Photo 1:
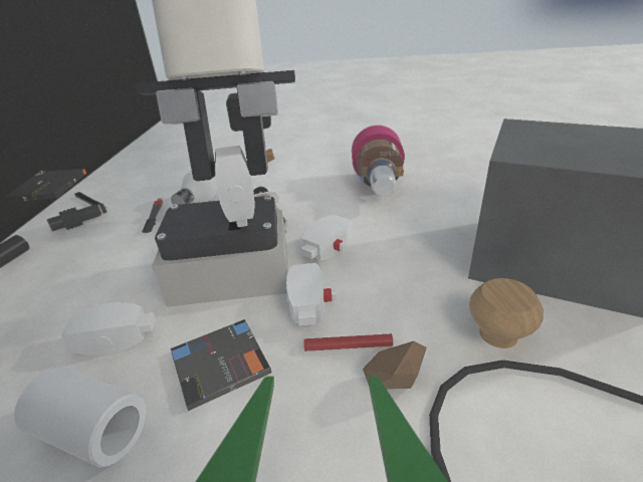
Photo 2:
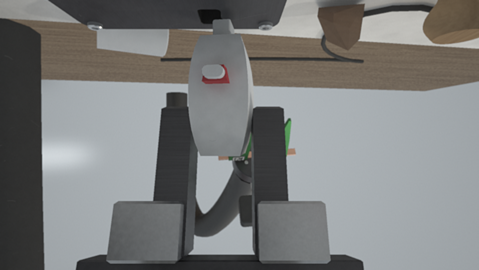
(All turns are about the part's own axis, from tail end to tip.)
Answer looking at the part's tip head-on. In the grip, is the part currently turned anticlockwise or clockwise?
clockwise

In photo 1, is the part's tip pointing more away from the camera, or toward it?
away
